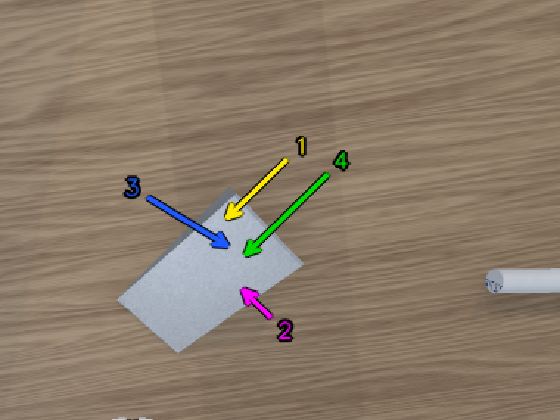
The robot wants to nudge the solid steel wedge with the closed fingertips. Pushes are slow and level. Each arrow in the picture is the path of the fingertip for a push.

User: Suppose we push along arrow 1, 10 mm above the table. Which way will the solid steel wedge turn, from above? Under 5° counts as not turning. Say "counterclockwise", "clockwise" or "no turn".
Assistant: counterclockwise
